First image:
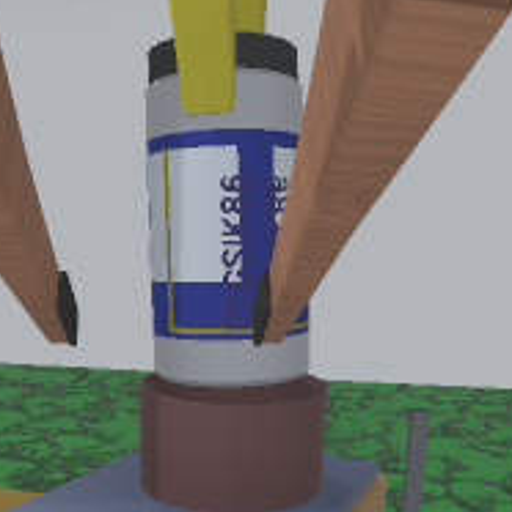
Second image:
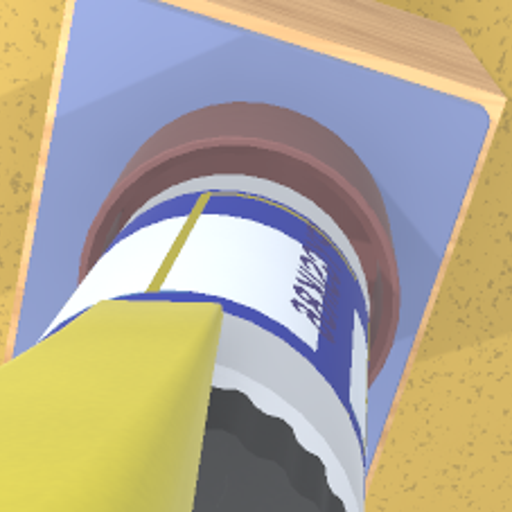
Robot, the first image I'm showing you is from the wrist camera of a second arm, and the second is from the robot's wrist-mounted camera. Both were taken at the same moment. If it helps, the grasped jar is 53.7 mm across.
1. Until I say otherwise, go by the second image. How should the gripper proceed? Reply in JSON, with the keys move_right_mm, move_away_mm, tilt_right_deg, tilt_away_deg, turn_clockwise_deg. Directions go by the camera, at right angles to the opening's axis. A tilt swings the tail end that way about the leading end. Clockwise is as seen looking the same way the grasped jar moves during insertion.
{"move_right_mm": 0.5, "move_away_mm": -0.1, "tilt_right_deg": 3, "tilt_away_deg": 1, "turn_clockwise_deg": 0}
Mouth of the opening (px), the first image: (233, 382)
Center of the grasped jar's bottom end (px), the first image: (232, 372)
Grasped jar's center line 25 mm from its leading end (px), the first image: (230, 301)
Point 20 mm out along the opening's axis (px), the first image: (234, 325)
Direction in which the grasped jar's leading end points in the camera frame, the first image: [0.03, 0.99, 0.16]
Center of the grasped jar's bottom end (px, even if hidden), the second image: (236, 308)
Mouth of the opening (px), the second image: (239, 302)
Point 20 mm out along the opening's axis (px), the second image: (233, 337)
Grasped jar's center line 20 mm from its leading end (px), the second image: (225, 341)
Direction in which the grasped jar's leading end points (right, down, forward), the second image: [0.02, -0.48, 0.88]
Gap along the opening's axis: 3.3 mm
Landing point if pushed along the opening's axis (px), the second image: (237, 302)
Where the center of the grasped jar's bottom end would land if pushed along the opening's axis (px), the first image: (232, 381)
